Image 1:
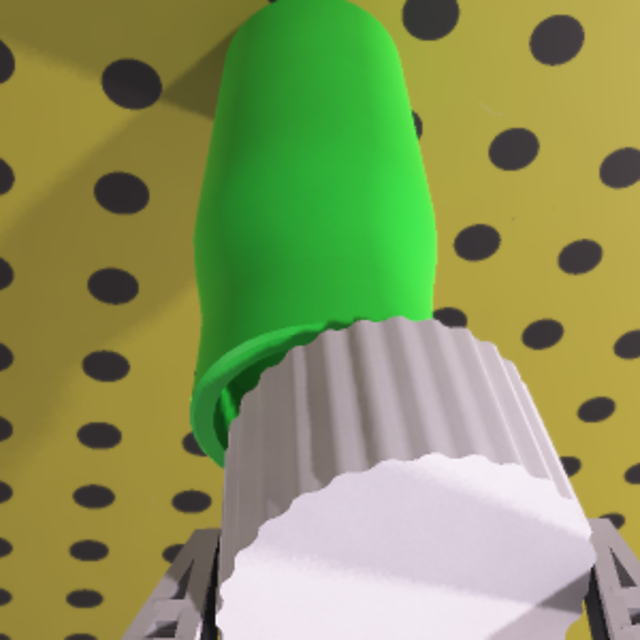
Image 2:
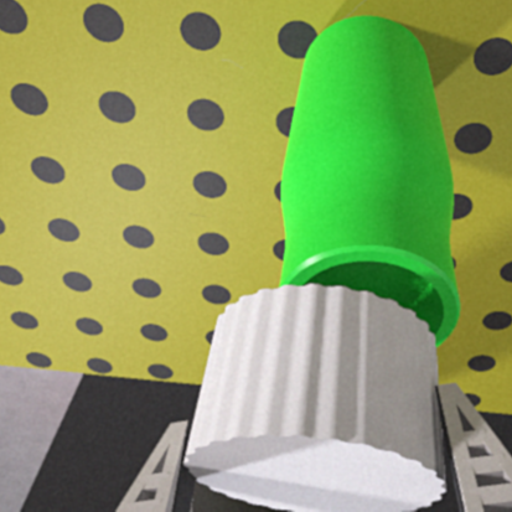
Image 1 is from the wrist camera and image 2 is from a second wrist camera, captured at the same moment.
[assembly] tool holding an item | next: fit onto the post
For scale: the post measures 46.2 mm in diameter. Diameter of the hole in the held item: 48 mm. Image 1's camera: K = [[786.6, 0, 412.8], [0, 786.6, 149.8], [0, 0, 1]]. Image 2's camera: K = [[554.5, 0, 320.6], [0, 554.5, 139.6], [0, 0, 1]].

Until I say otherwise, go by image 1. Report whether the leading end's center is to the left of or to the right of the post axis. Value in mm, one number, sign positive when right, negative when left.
11

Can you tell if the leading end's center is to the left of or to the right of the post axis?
Right

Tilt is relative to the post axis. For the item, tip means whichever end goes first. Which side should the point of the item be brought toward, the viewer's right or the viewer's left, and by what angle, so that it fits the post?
The viewer's right, 3°

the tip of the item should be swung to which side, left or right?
right

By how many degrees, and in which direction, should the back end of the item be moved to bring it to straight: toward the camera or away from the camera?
10°, away from the camera

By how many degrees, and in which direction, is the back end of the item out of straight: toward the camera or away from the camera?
10°, toward the camera

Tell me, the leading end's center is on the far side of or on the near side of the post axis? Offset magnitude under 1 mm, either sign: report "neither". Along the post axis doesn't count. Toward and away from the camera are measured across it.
neither
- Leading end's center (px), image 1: (383, 445)
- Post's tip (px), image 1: (320, 419)
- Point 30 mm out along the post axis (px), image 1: (324, 586)
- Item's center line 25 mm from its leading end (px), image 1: (407, 571)
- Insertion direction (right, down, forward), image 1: [-0.11, -0.54, 0.83]
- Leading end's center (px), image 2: (324, 343)
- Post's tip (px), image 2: (367, 314)
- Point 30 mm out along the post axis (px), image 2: (369, 432)
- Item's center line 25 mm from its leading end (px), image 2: (315, 455)
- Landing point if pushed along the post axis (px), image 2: (326, 319)
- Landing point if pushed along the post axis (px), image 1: (380, 411)

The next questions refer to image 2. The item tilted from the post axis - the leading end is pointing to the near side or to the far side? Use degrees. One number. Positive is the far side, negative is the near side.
-10

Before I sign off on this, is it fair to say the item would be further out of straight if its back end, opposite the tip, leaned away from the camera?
Yes

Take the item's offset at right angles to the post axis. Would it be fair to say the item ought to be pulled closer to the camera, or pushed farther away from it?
pulled

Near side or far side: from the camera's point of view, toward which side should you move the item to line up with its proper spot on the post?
Near side
